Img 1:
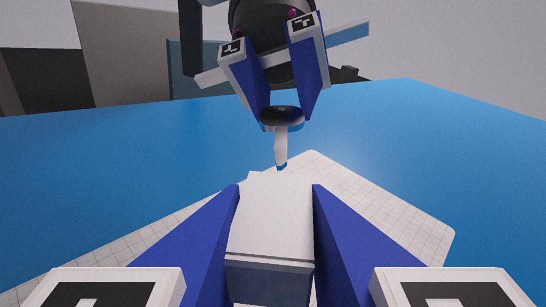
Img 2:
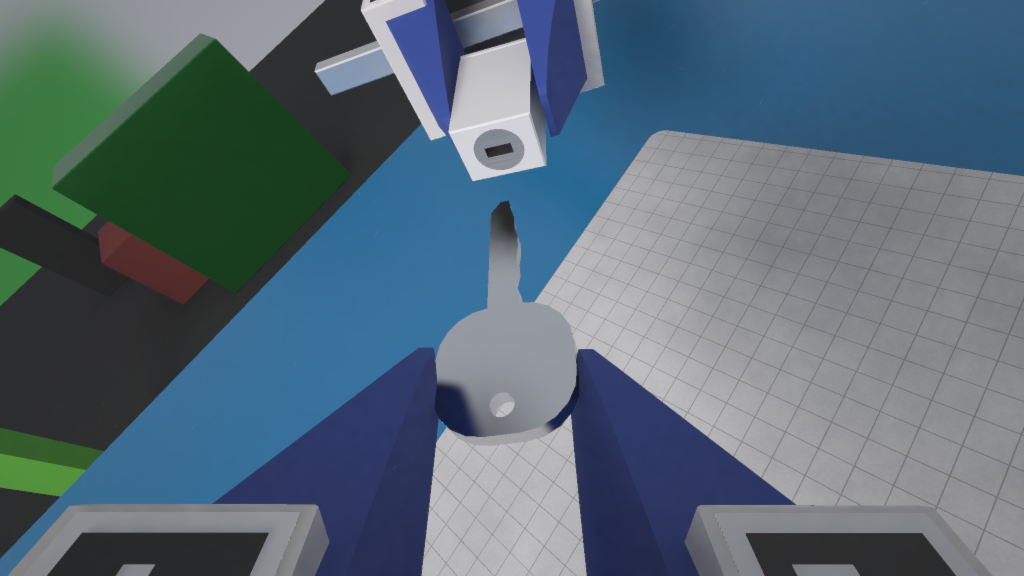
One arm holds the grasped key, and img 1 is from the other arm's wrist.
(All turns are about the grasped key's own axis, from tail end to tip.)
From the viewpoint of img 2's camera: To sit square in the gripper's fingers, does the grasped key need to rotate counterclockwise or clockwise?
clockwise
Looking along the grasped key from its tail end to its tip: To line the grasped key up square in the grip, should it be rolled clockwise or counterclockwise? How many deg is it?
clockwise, 17°
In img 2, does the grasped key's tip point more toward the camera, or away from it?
away
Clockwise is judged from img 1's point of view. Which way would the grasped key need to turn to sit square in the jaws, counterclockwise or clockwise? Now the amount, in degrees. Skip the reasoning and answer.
counterclockwise, 17°
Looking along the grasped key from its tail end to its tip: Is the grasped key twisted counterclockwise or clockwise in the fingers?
counterclockwise
